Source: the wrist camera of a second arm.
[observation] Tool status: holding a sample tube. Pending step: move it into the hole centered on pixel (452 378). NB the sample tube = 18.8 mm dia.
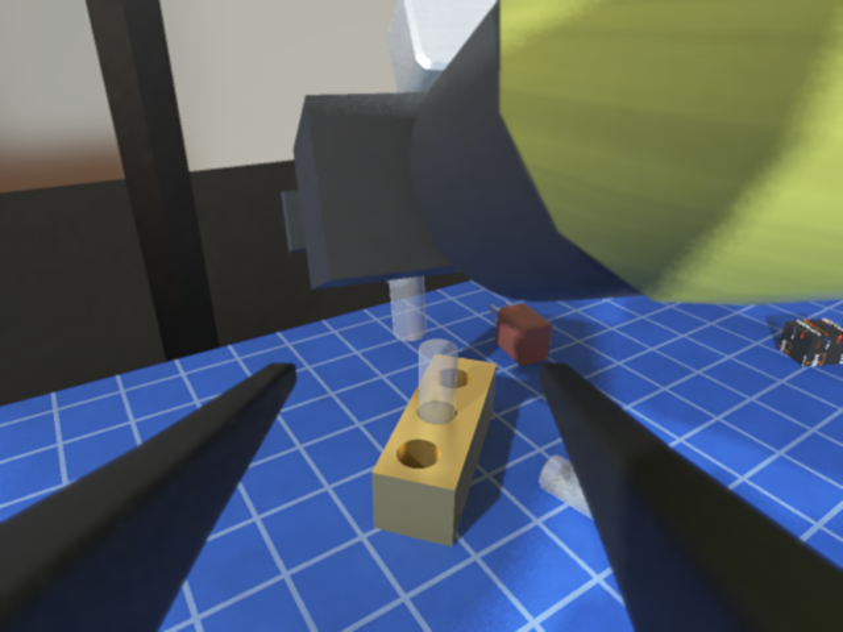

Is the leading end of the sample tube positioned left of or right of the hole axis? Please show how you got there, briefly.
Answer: Lower end at [410, 333], hole at [452, 378]
Gap along the axis ≈ 17.6 mm
Pushed straight in, it lands at [410, 359]
Its miss has a component of 42.3 px left
Scale that way ≈ 1.74 px/mm
Offset = 42.3 / 1.74 = 24.3 mm
Final answer: left
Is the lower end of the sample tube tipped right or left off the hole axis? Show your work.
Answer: Lower end at [410, 333]
30 mm back along its center line: [407, 287]
If it were straight, that would be at [410, 285]
The difference has a component of 2.6 px left
At about 1.82 px/mm, that's 2.6 / 1.82 = 1.4 mm
Its top leans asin(1.4 / 30) = 3° that way, so its lower end points right
Final answer: right
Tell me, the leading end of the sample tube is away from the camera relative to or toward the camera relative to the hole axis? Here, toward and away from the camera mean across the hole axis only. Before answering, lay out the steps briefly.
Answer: Lower end at [410, 333], hole at [452, 378]
Gap along the axis ≈ 17.6 mm
Pushed straight in, it lands at [410, 359]
Its miss has a component of 17.7 px away from the camera
Scale that way ≈ 0.94 px/mm
Offset = 17.7 / 0.94 = 18.8 mm
Final answer: away
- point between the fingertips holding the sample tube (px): [403, 240]
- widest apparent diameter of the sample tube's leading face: 29 px
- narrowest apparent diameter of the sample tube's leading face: 16 px
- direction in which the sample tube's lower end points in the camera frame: [0.04, 0.85, 0.53]
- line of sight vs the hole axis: 57°
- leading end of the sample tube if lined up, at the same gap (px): [453, 350]
